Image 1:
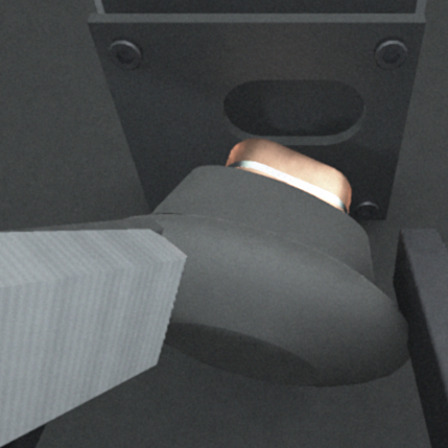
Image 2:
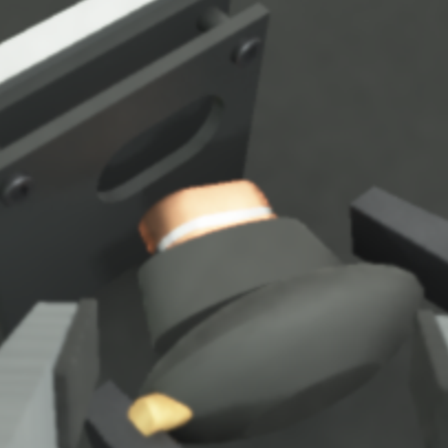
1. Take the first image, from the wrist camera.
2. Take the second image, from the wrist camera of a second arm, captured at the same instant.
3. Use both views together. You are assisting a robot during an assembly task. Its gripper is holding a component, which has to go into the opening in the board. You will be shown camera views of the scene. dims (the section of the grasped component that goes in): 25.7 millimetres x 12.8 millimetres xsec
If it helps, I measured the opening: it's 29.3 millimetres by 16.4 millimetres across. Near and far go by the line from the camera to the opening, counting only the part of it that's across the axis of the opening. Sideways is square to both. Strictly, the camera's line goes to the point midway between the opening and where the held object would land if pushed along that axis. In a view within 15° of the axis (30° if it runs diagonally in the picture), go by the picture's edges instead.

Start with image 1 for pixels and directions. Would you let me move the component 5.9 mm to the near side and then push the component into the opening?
No. Swing the component's back end 12 deg right and 6 deg to the near side, pivoting on its tip. Twist it 23 deg counterclockwise, as seen from its back end. Then make that move, and slide it straight in.

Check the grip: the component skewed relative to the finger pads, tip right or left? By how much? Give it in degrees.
12 deg right

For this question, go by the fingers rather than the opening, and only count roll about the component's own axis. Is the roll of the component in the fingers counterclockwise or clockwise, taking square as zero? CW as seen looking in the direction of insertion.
clockwise
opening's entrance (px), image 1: (293, 114)
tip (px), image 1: (292, 172)
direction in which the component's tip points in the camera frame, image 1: [0.21, -0.84, 0.50]
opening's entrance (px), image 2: (162, 148)
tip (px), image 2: (198, 206)
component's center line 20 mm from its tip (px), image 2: (254, 299)
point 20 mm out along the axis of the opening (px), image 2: (237, 221)
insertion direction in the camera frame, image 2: [-0.64, -0.63, 0.43]
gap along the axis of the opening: 10.6 mm
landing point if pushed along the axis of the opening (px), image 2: (160, 169)
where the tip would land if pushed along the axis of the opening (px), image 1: (292, 136)

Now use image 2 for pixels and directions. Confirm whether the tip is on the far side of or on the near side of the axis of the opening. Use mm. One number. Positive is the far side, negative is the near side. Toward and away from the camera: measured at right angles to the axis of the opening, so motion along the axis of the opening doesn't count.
+5.1

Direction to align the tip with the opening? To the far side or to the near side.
near side

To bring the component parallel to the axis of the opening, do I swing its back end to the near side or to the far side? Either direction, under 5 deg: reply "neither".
neither
